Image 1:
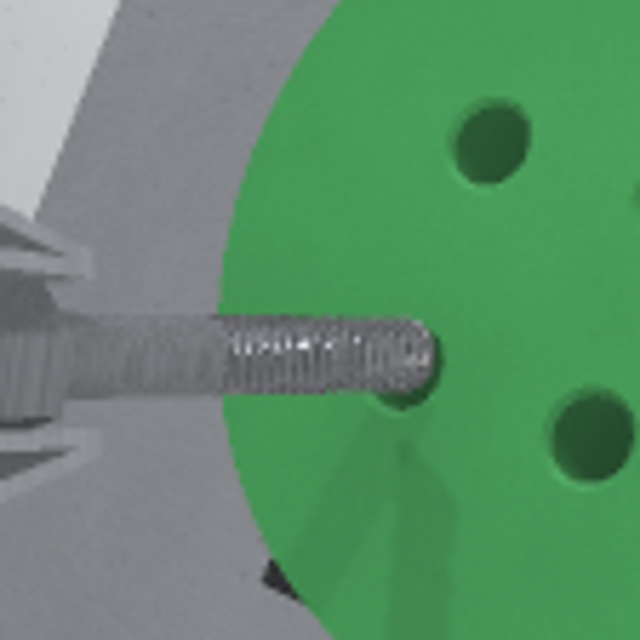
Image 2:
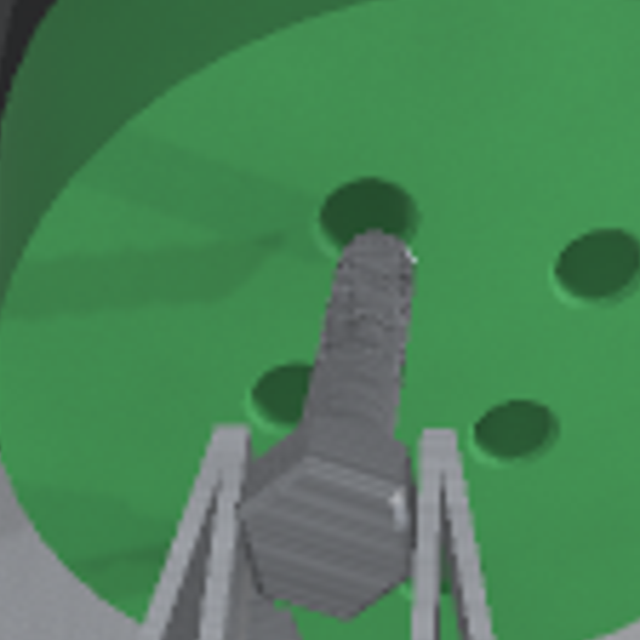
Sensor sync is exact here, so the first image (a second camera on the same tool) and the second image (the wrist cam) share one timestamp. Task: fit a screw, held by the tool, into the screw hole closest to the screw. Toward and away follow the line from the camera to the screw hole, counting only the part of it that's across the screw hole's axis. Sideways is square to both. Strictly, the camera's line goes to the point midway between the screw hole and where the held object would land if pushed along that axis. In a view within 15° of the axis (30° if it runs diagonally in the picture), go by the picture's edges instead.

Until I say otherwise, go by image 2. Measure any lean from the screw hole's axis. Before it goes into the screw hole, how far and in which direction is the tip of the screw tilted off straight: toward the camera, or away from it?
18° away from the camera
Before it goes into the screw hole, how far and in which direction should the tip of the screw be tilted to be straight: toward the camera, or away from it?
18° toward the camera
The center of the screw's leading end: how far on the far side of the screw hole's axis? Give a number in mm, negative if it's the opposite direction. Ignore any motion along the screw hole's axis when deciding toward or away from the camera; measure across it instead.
3.1
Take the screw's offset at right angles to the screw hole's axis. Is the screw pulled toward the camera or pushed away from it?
pushed
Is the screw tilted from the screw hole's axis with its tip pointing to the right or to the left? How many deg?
Right, 9°
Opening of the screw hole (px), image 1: (400,367)
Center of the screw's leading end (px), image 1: (409,353)
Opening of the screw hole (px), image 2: (365,223)
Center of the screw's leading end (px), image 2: (377,267)
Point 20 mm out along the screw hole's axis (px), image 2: (395,352)
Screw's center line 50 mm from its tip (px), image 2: (331,522)
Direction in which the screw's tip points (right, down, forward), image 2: [0.02, -0.49, 0.87]
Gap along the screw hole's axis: 3.4 mm
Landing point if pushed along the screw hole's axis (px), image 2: (372,246)
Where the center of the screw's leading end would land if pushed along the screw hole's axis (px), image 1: (425,360)
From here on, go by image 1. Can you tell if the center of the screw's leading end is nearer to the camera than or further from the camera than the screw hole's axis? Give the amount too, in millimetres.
Nearer, 2.6 mm
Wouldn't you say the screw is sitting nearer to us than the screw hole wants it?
Yes
